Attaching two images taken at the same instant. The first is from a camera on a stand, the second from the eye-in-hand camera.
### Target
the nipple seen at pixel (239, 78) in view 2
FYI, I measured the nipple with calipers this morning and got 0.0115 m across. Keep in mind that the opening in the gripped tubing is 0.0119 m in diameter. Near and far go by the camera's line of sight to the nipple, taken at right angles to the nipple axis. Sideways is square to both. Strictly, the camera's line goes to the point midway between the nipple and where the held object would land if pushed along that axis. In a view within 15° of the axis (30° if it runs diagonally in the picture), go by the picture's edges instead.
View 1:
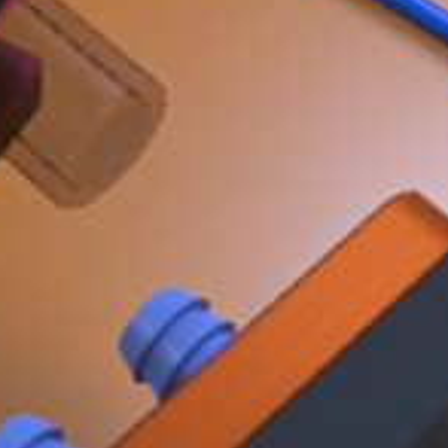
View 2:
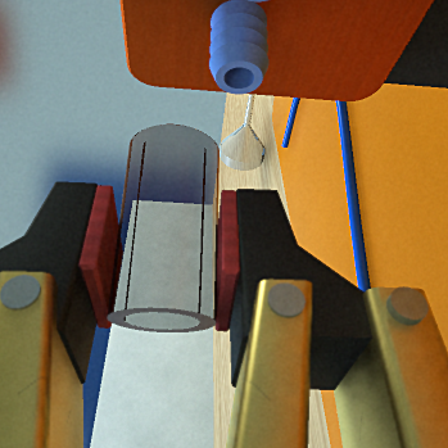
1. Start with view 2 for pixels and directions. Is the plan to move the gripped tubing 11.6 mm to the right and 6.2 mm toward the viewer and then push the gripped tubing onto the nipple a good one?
Yes. It's already straight, so go ahead.
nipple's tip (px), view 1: [147, 319]
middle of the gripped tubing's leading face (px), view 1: [112, 147]
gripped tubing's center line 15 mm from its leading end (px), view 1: [14, 62]
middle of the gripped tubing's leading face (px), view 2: [174, 150]
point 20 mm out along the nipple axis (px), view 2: [239, 168]
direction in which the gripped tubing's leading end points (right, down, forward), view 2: [0.03, -0.89, 0.45]
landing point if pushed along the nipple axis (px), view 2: [178, 97]
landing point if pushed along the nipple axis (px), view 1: [201, 224]
